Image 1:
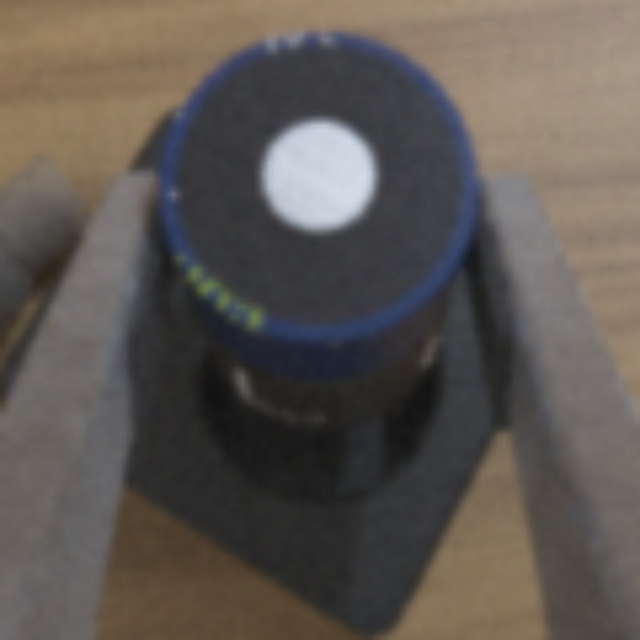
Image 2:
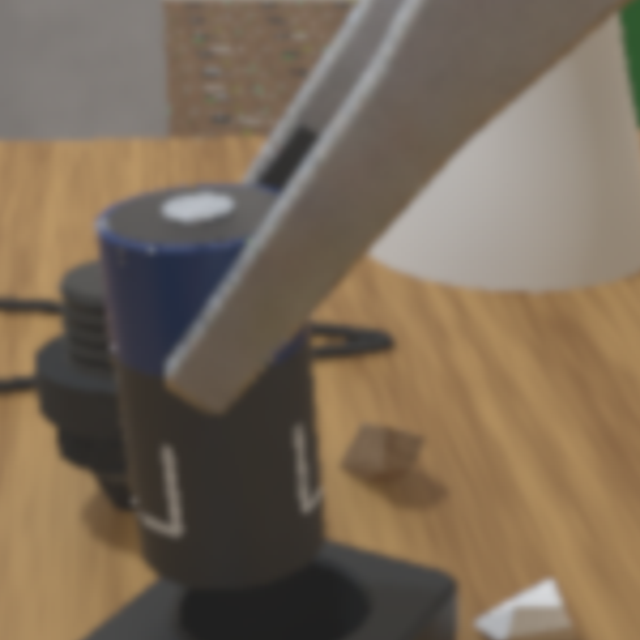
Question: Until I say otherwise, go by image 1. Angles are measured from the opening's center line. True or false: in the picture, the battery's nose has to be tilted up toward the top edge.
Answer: True

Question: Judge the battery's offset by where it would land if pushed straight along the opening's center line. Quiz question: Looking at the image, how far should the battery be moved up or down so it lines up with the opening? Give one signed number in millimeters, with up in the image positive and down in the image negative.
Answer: -6.8 mm

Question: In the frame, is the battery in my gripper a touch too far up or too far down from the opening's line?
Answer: up

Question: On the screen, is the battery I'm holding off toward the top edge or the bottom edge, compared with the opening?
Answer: top
